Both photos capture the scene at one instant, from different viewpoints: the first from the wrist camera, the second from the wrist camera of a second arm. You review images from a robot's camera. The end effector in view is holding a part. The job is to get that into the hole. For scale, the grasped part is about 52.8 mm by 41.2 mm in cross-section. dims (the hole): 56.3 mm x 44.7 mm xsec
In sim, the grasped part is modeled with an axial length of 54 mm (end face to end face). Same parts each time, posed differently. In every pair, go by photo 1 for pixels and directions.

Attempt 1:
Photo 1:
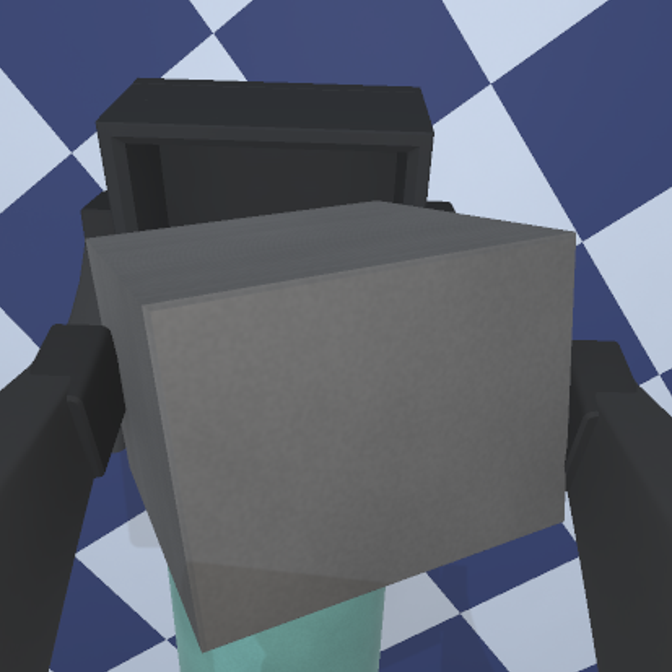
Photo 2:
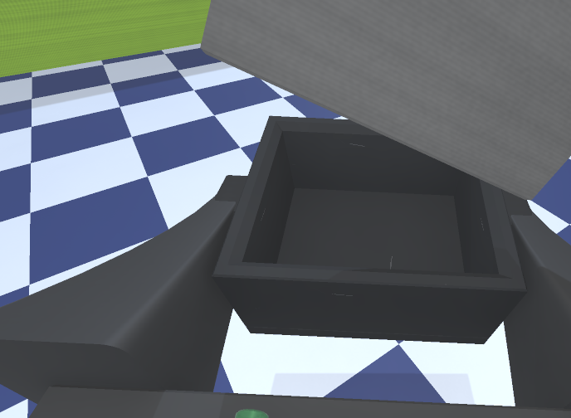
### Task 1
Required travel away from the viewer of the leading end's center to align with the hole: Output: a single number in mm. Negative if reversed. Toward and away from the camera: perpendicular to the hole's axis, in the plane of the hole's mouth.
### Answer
-2
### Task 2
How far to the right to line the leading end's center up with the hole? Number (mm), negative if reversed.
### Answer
0
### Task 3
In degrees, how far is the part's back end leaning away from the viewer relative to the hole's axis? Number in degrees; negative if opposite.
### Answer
-24
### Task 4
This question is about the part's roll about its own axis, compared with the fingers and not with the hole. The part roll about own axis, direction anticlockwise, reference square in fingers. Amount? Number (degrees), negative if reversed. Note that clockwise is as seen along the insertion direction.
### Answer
6
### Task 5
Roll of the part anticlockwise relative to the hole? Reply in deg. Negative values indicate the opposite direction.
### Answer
2
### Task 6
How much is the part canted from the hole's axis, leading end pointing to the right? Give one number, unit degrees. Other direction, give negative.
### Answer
-20

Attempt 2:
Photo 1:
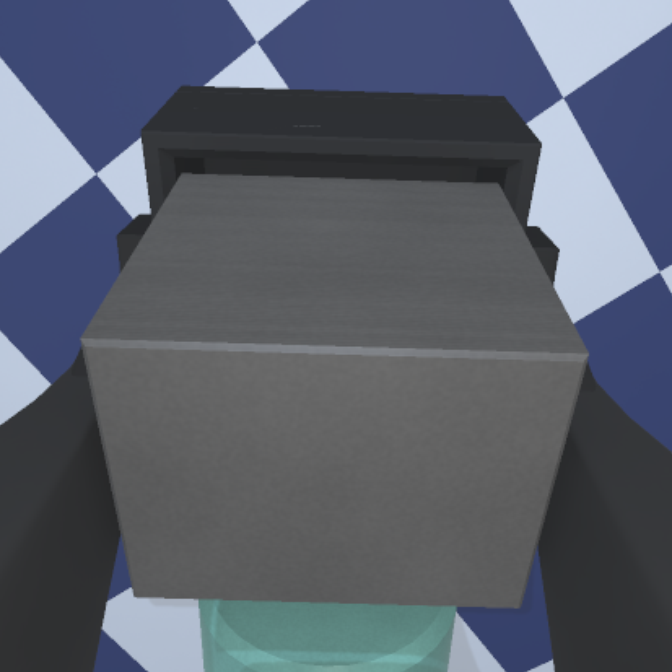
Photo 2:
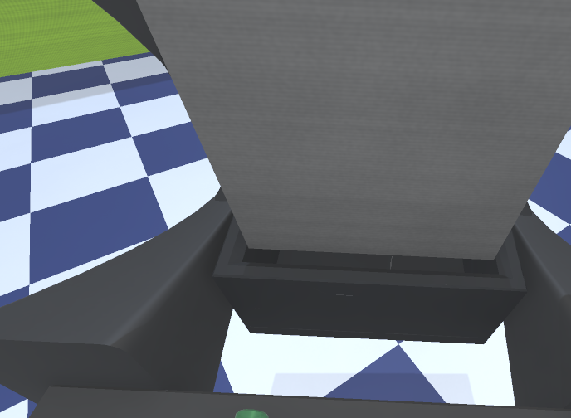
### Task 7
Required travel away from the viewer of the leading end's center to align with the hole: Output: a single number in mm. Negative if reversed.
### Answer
0
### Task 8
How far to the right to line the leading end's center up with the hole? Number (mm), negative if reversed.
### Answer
0
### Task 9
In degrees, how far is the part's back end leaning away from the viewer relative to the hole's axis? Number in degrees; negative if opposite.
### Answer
0
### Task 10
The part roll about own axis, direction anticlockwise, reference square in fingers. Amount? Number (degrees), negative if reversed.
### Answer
0
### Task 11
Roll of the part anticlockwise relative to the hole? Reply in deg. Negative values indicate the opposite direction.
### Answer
0
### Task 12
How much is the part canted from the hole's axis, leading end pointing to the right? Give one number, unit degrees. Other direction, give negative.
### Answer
0

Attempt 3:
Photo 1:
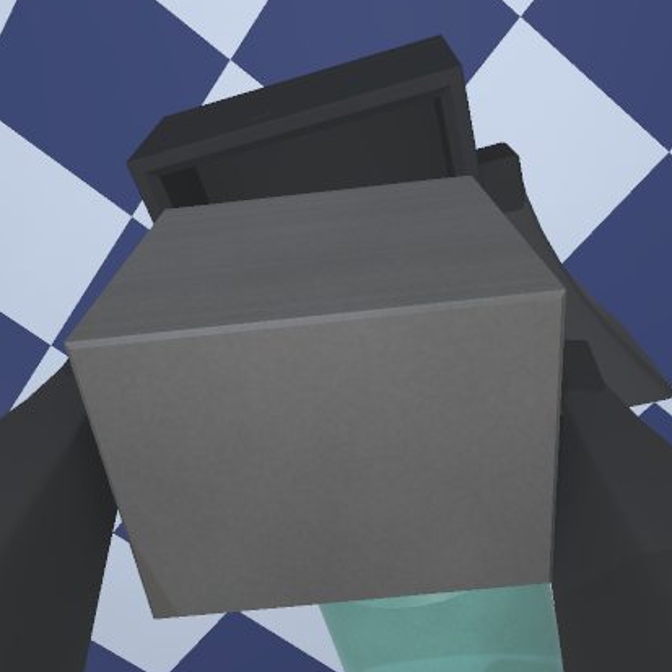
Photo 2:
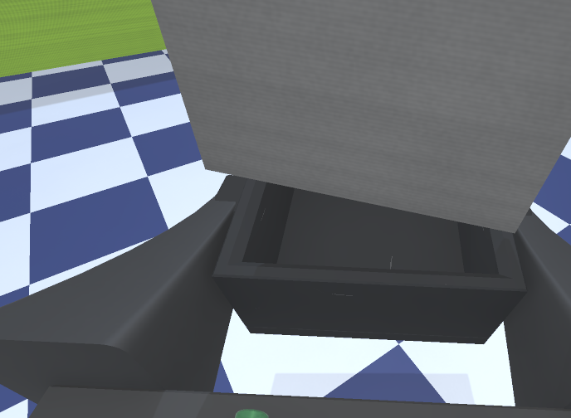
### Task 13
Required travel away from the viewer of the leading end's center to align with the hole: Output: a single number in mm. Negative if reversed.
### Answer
-3
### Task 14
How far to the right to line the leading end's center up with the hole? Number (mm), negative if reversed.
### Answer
-1
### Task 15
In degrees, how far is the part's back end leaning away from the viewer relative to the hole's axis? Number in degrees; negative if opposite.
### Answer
-6
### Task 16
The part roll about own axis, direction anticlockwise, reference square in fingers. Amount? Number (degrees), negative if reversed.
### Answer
8
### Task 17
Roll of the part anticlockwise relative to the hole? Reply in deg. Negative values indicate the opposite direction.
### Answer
-10
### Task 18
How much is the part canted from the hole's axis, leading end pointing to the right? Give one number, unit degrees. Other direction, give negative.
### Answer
-1

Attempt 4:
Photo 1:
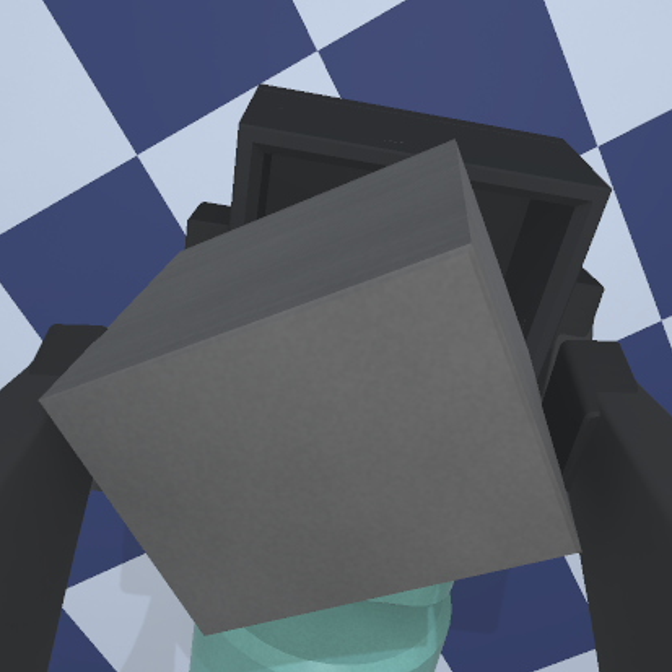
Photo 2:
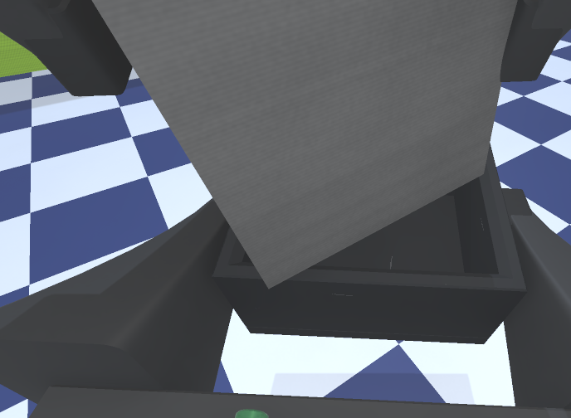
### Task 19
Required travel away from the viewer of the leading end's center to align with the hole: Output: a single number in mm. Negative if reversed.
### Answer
2
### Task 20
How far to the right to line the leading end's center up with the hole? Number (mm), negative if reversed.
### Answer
8
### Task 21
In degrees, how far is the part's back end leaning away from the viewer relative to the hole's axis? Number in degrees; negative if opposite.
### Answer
-5
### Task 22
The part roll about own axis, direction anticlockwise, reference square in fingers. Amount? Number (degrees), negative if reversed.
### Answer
25
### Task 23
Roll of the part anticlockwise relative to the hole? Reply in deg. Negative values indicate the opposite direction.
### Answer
33
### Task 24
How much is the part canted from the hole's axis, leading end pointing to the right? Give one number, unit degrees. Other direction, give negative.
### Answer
6

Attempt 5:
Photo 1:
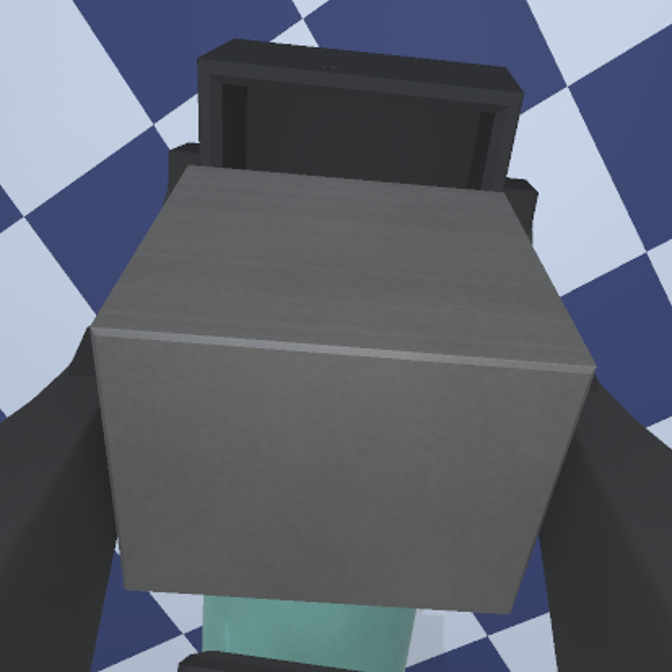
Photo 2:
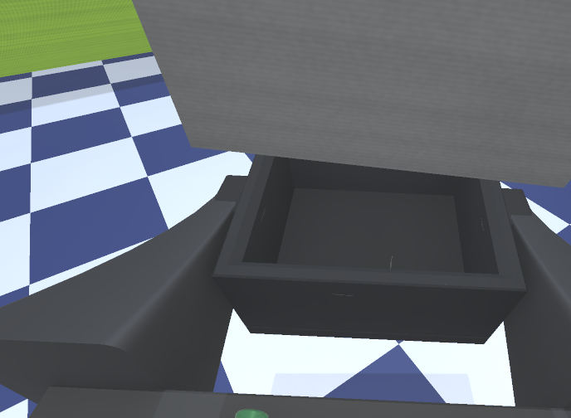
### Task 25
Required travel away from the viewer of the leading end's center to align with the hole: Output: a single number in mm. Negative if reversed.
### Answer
-4
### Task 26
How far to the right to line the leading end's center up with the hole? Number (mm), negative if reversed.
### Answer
-2
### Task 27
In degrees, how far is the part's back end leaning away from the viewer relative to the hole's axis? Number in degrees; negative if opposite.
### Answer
1
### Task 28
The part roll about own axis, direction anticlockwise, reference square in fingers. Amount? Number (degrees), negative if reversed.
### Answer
-3
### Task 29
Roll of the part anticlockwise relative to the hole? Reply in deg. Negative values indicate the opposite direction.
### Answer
0
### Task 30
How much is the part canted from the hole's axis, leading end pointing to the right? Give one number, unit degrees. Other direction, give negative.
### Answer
-5
